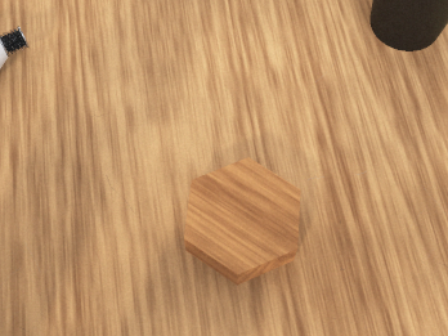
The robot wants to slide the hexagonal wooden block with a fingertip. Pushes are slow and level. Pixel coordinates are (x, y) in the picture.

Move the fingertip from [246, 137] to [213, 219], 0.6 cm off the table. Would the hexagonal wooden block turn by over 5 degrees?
Yes
